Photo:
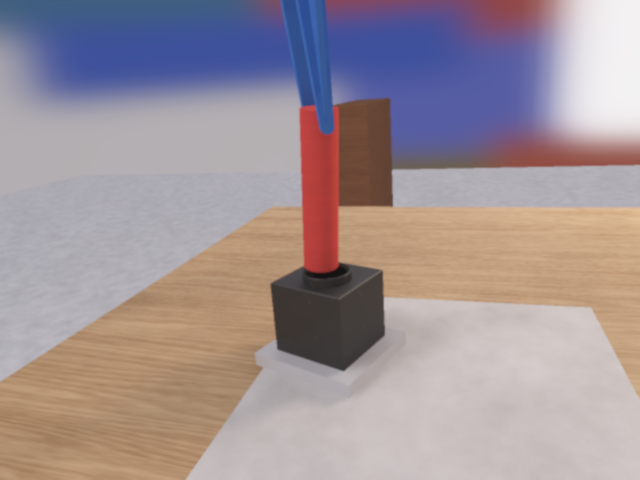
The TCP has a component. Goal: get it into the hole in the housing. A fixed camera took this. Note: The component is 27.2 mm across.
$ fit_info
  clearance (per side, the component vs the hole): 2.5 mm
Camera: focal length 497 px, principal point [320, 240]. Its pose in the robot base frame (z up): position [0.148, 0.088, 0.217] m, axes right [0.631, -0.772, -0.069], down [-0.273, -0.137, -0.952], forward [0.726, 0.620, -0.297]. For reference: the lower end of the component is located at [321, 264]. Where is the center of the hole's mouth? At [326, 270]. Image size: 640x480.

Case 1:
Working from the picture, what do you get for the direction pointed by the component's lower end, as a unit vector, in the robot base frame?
[0.04, 0.10, -0.99]
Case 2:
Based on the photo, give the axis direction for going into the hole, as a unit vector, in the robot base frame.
[0.00, 0.00, -1.00]
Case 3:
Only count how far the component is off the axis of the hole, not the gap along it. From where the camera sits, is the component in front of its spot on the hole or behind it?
behind
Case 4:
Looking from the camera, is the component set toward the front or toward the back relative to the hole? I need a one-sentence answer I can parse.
It is set toward the back.
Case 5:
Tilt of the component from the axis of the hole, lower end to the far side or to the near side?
far side
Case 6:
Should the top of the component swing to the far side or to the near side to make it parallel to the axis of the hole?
far side
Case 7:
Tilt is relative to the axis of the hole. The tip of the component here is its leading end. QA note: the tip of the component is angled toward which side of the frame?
Left
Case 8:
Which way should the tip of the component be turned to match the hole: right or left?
Right
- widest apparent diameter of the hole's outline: 41 px
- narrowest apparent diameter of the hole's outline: 15 px
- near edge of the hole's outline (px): [327, 277]
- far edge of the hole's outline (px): [325, 263]
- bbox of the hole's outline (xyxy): [306, 263, 346, 277]
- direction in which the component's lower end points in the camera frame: [0.01, 0.92, 0.39]
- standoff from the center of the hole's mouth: 3.4 mm
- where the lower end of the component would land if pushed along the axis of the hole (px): [321, 269]
